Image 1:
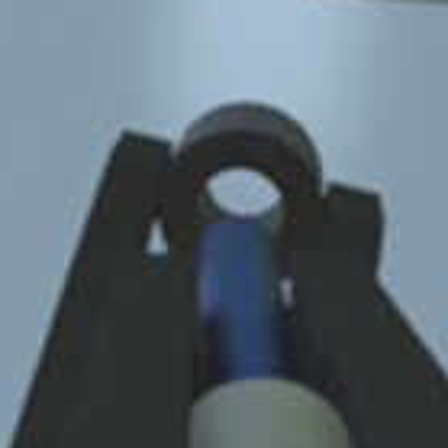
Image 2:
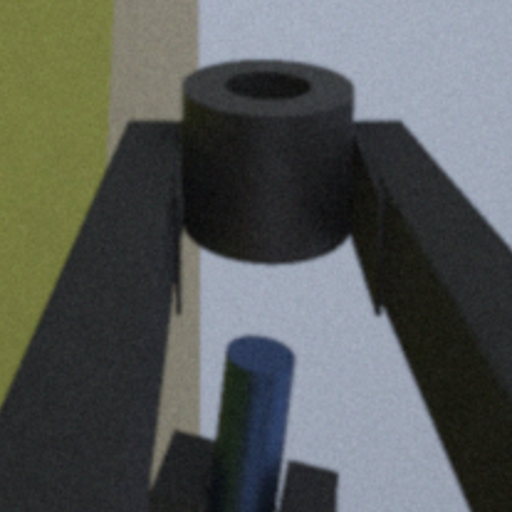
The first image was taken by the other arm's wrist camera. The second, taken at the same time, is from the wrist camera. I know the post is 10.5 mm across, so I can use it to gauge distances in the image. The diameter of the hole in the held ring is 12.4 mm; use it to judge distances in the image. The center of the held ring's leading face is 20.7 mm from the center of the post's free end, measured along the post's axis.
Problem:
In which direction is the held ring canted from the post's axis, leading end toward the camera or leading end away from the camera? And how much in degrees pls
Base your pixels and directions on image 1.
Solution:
4.7 degrees toward
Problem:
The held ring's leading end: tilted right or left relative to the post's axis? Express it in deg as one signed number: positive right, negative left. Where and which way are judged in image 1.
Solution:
-4.8
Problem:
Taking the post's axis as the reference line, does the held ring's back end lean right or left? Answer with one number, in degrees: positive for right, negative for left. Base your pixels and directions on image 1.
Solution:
4.8
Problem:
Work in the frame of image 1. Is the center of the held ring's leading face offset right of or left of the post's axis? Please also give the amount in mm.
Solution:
1 mm right
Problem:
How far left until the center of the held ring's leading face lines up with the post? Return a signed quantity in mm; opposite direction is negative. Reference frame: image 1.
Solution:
1
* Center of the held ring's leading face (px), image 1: [239, 212]
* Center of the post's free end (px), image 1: [236, 255]
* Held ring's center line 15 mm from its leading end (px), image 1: [244, 186]
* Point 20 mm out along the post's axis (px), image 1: [230, 204]
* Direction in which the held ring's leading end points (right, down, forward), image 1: [-0.12, 0.13, -0.98]
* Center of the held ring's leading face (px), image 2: [266, 224]
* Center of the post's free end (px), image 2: [260, 353]
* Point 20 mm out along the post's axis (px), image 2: [276, 227]
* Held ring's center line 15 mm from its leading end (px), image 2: [267, 127]
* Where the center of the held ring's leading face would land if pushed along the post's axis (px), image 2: [249, 356]
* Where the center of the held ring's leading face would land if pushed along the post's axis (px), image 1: [247, 266]
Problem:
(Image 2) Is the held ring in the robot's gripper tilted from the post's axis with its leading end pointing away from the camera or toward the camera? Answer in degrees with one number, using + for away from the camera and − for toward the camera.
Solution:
3.5
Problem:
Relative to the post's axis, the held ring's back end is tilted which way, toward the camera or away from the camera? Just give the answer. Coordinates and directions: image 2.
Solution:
Toward
